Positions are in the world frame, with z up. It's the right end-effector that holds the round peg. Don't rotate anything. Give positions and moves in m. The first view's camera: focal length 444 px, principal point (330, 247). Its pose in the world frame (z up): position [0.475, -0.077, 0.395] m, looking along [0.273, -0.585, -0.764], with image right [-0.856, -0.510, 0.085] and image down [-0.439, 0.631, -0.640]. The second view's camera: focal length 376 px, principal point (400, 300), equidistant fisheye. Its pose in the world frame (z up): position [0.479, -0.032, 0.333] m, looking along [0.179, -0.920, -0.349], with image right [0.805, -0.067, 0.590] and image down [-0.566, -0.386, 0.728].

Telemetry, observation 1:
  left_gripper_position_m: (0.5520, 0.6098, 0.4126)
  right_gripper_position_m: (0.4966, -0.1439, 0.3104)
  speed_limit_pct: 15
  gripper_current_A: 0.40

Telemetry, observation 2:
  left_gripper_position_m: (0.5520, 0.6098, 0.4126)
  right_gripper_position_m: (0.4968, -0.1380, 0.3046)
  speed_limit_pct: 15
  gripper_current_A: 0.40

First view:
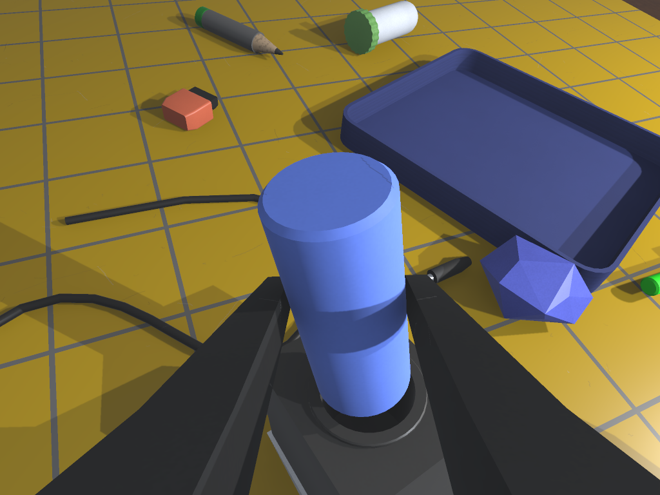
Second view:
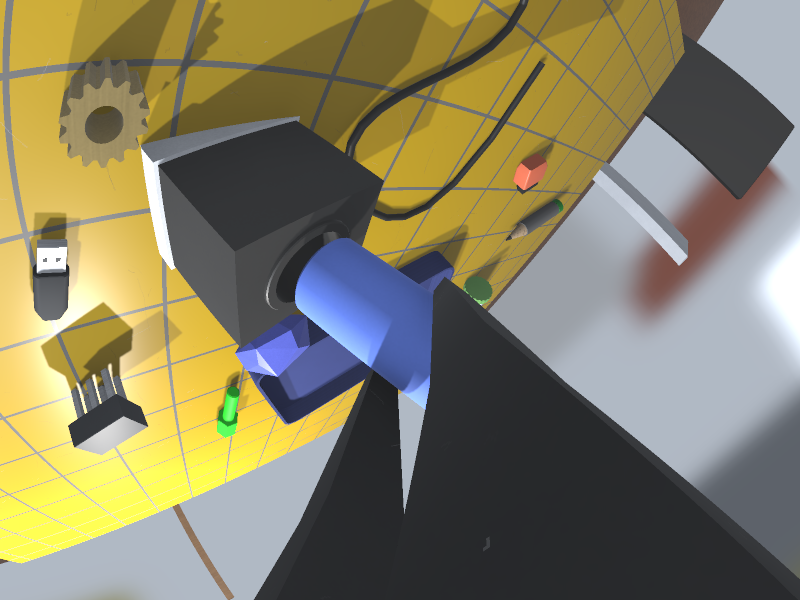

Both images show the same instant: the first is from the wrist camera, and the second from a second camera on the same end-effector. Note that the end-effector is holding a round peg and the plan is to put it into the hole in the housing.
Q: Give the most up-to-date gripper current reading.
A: 0.40 A

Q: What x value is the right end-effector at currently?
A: 0.4968 m

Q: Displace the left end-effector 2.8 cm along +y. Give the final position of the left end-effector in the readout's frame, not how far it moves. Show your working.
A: Now at (0.5520, 0.6098, 0.4126)
Move by (0.0000, 0.0280, 0.0000)
x: 0.5520 + 0.0000 = 0.5520
y: 0.6098 + 0.0280 = 0.6378
z: 0.4126 + 0.0000 = 0.4126
=> (0.5520, 0.6378, 0.4126)
